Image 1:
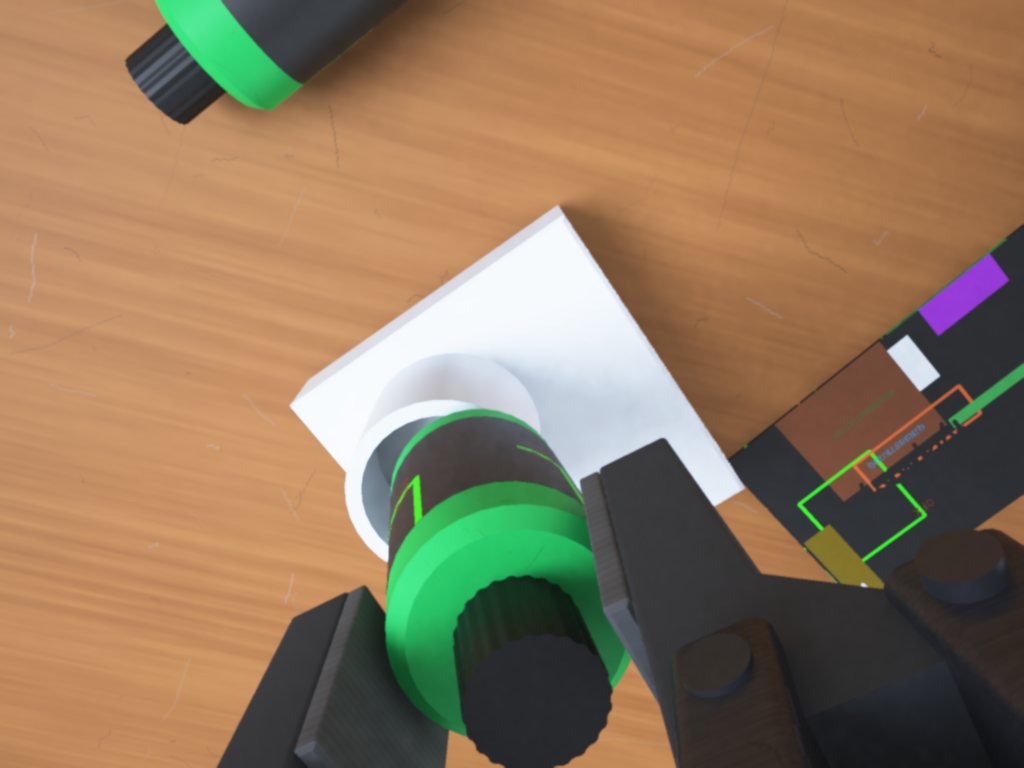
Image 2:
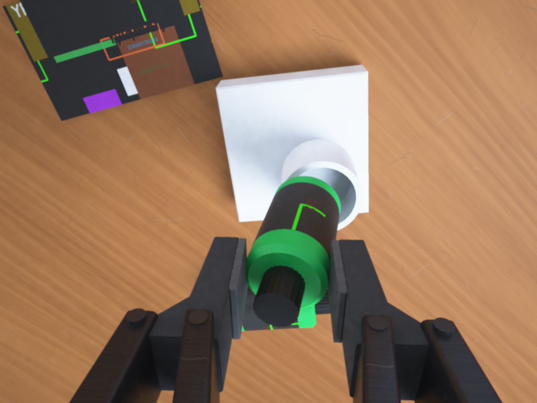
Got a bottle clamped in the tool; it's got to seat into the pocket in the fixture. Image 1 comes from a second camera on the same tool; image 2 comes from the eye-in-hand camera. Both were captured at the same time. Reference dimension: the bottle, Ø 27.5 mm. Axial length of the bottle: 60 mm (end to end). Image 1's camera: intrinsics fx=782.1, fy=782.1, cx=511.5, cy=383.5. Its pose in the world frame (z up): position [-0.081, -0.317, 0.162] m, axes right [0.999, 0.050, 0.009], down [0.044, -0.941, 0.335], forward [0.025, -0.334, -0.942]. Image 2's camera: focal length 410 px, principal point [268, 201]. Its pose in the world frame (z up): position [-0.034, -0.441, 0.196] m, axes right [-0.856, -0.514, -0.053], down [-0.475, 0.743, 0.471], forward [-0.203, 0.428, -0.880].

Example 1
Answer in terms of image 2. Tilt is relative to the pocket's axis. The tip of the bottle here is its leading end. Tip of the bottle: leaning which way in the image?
Right
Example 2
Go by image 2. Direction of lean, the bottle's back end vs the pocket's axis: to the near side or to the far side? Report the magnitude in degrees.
Far side, 2.3°
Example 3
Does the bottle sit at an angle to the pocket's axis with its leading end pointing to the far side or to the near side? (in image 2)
Near side
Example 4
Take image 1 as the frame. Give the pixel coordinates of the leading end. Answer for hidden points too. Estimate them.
[475, 487]
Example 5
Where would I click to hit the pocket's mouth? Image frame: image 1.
[446, 494]
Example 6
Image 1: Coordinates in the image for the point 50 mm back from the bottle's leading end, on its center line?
[521, 646]
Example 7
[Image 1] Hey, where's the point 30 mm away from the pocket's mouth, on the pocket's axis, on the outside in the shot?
[430, 599]
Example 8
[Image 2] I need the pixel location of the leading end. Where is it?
[307, 203]
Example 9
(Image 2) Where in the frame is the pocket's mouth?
[321, 199]
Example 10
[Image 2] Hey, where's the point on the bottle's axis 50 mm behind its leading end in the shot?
[282, 286]
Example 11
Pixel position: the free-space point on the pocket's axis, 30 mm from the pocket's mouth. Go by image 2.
[326, 238]
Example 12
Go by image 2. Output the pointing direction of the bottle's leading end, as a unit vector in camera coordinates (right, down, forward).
[0.23, -0.51, 0.83]
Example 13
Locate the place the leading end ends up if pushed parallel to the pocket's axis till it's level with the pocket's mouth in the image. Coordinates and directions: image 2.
[307, 199]
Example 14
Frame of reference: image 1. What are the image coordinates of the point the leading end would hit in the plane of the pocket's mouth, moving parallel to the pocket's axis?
[476, 478]
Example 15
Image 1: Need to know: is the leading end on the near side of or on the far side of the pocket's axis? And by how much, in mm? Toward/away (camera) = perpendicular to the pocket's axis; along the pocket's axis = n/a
Near side, 3.7 mm
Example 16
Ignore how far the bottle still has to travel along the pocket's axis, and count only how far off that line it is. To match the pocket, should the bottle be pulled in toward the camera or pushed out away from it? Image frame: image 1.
Pushed out
